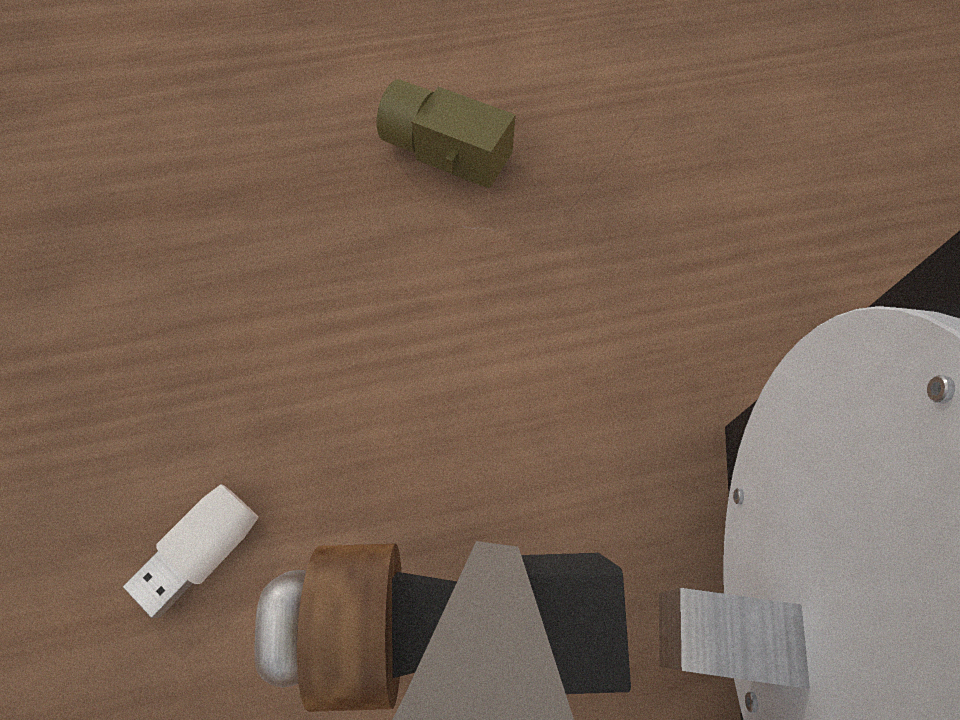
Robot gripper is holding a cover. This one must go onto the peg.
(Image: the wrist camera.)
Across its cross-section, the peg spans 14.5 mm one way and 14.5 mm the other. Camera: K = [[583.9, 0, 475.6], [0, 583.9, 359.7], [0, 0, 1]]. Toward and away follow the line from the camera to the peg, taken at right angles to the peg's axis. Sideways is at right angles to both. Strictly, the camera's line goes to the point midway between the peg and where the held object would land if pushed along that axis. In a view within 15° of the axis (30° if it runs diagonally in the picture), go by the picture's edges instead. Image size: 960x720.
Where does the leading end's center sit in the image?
[613, 615]
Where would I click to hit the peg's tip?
[669, 628]
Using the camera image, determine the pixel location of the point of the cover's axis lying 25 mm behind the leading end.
[493, 619]
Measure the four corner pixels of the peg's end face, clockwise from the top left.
[659, 592], [680, 587], [681, 670], [659, 667]
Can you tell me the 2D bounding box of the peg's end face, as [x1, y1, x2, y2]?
[659, 587, 681, 670]
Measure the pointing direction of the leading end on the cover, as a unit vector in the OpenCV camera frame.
[1.00, -0.03, 0.01]
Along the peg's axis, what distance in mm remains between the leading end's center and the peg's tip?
10.7 mm
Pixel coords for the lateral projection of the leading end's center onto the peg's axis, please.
[616, 621]
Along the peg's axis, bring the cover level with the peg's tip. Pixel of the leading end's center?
[665, 622]
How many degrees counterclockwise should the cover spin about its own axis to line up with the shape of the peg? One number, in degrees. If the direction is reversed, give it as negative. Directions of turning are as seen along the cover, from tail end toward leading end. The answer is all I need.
14.9
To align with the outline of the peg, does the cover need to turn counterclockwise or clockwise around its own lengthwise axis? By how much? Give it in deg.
14.9° counterclockwise
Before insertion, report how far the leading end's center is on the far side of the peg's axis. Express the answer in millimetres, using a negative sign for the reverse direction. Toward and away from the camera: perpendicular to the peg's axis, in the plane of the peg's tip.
2.8
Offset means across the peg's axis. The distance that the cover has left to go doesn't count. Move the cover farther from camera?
No
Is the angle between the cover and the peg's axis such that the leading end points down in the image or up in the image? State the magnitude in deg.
9.1° up
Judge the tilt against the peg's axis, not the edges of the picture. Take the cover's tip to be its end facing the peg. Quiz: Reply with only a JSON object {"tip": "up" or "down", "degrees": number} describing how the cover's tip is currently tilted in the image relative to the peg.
{"tip": "up", "degrees": 9.1}
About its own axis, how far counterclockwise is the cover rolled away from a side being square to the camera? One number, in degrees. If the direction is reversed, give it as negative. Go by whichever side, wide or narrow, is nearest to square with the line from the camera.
-13.5
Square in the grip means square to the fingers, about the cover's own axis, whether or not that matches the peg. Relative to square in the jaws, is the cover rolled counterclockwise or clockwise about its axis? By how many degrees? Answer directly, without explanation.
14.1° counterclockwise
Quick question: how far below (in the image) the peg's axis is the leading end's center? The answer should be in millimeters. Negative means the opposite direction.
-1.0
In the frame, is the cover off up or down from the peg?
up
